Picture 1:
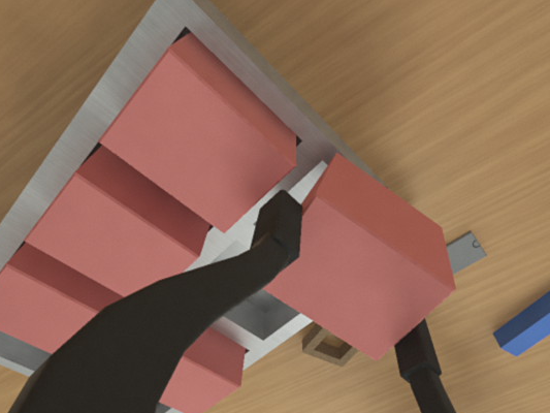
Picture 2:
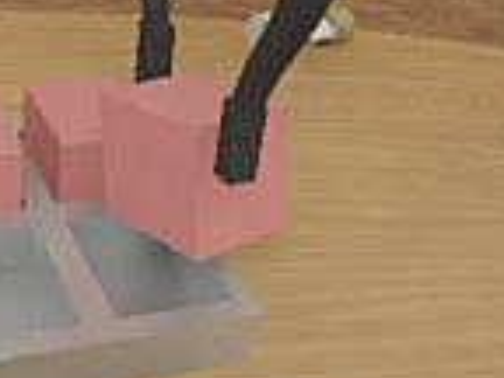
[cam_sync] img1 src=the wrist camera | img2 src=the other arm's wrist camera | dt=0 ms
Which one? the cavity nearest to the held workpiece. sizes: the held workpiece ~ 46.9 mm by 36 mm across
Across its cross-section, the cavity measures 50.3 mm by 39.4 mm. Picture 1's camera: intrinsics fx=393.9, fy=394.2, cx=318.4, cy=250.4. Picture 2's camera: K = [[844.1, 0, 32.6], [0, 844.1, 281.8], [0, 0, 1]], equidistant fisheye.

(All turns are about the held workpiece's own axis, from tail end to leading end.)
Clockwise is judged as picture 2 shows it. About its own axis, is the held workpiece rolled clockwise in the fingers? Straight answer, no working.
No

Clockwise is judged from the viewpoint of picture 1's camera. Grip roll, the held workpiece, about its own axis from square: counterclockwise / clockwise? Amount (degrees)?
14° counterclockwise

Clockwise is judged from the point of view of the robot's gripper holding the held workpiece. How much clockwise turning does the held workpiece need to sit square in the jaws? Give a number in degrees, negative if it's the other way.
14
